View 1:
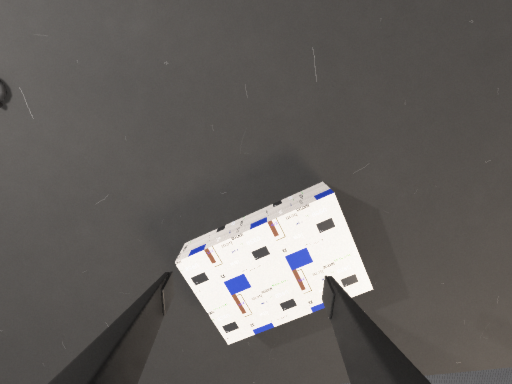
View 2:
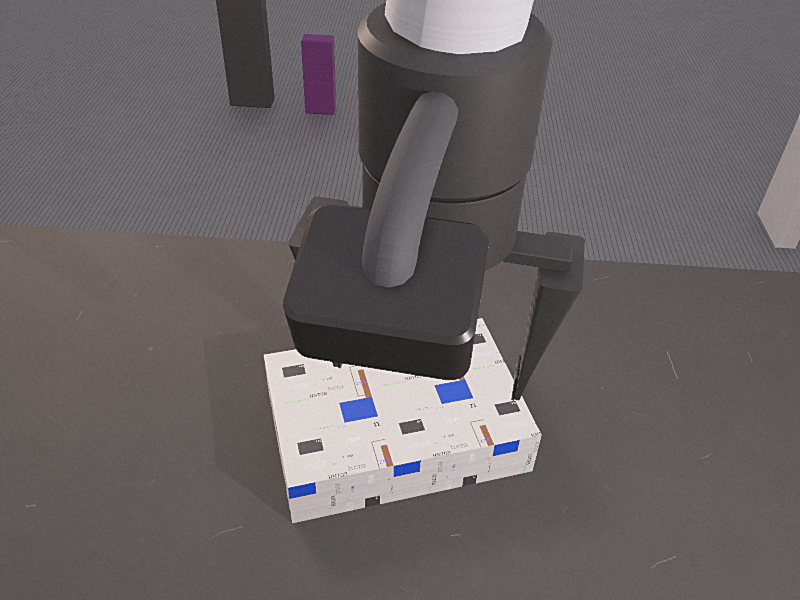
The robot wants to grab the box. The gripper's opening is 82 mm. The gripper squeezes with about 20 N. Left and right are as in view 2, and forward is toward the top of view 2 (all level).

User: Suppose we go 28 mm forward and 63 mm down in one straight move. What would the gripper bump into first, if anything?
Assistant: Nothing
